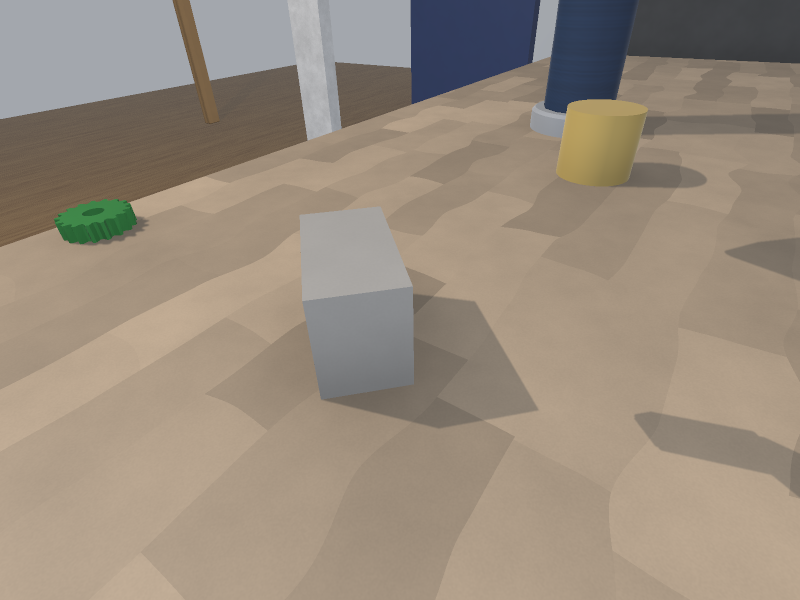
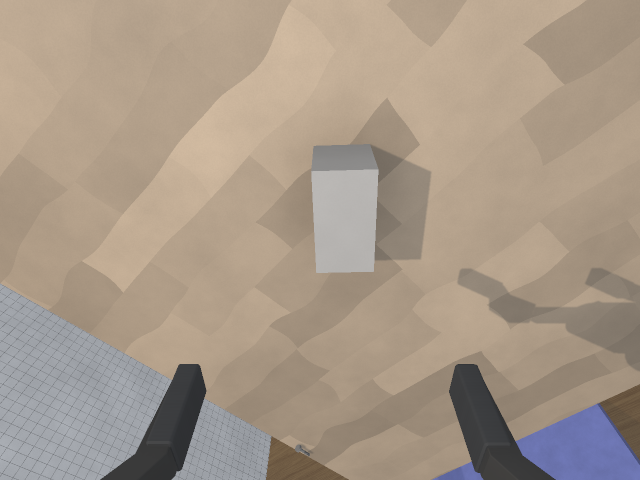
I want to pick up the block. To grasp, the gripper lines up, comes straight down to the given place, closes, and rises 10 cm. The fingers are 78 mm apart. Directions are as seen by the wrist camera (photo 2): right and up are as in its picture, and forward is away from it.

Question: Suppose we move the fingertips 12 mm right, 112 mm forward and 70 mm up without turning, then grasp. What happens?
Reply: It's held firmly, and lifts cleanly.

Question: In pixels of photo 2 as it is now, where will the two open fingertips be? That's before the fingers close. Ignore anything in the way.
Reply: (279, 197) and (407, 196)

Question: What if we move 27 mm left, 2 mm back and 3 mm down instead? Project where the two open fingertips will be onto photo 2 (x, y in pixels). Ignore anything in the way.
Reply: (116, 389) and (366, 389)

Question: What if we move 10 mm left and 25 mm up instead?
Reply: (173, 299) and (420, 298)
